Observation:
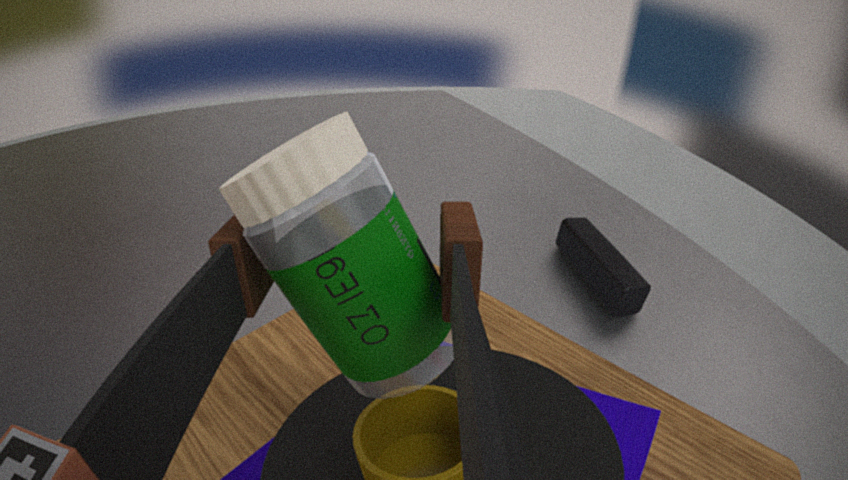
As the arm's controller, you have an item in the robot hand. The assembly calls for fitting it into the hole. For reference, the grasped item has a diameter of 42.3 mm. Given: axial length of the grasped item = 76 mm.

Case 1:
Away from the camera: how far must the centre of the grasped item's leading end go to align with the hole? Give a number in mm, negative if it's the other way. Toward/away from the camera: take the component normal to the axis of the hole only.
-4.3
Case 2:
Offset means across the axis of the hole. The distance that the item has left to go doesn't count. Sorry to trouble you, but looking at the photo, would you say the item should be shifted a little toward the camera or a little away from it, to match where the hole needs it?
toward
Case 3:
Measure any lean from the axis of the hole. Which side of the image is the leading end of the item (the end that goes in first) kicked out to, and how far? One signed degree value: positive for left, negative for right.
-20°
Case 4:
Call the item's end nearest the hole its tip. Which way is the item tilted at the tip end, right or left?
Right
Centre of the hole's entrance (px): (417, 429)
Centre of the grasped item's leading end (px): (408, 352)
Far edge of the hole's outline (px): (411, 389)
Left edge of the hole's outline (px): (359, 436)
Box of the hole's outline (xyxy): [359, 389, 476, 477]
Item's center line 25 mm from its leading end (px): (371, 295)
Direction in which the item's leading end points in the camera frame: [0.43, 0.81, 0.39]
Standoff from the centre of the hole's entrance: 35.1 mm
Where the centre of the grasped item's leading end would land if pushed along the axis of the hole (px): (418, 421)
